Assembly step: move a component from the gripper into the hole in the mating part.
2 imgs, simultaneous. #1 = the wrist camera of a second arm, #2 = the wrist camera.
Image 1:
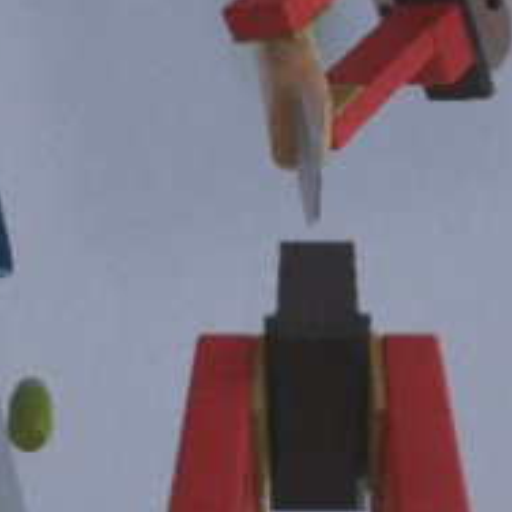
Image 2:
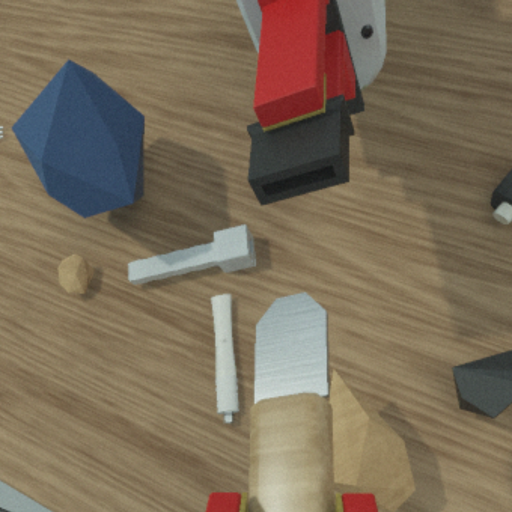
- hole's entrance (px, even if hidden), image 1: (317, 325)
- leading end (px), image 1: (317, 198)
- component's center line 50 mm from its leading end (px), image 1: (296, 106)
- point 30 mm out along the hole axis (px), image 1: (316, 237)
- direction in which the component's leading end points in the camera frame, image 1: [0.08, 0.50, -0.86]
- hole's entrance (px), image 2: (298, 181)
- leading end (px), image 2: (291, 296)
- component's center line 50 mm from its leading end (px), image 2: (291, 454)
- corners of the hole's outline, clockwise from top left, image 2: (261, 185), (332, 165), (336, 176), (266, 196)
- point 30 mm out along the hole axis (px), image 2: (294, 251)
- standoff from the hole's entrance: 47.3 mm
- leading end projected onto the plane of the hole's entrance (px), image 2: (297, 181)
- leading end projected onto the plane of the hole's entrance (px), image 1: (318, 326)
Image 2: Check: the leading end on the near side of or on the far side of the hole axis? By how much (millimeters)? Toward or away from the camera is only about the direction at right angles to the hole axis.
near side, 0.1 mm
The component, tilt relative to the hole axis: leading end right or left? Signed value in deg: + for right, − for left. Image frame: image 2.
-3
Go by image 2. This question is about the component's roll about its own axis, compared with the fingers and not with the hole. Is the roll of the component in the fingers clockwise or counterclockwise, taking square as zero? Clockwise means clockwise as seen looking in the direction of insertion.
counterclockwise
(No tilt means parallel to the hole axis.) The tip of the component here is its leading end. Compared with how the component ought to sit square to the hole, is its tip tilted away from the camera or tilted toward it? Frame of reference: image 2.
Toward it
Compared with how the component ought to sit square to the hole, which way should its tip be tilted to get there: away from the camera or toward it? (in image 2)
Away from the camera
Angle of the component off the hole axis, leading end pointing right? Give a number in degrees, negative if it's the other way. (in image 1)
6
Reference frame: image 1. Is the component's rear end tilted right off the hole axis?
no
